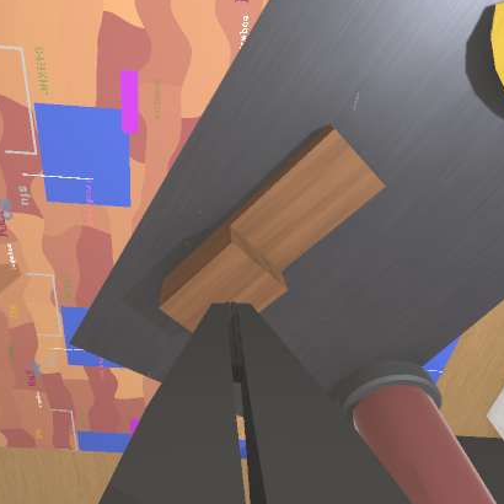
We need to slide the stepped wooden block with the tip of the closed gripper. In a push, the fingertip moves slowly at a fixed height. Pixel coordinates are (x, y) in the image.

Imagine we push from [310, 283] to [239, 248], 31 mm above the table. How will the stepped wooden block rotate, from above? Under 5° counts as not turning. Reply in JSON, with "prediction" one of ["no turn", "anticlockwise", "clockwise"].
{"prediction": "no turn"}
